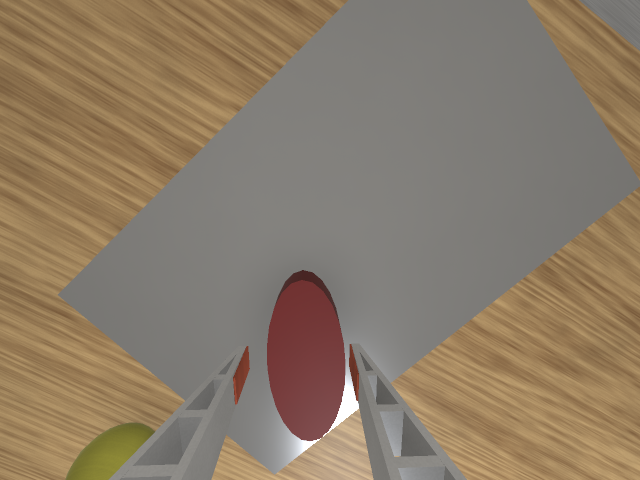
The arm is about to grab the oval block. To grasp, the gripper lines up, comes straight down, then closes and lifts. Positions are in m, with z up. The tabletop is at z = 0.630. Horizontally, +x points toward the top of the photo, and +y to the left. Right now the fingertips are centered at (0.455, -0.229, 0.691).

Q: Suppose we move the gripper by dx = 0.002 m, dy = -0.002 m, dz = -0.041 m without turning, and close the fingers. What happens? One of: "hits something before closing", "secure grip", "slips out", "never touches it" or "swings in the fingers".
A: secure grip

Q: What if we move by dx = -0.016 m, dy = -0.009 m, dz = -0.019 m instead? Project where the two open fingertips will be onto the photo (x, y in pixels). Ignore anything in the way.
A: (270, 360) and (358, 358)

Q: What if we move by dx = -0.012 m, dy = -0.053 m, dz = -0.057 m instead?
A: (329, 326) and (401, 324)

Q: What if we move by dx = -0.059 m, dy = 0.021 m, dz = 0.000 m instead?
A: (221, 440) and (315, 437)

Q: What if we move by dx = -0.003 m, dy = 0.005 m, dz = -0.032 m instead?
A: (253, 333) and (336, 332)

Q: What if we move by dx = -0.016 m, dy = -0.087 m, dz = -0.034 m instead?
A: (376, 345) and (455, 343)
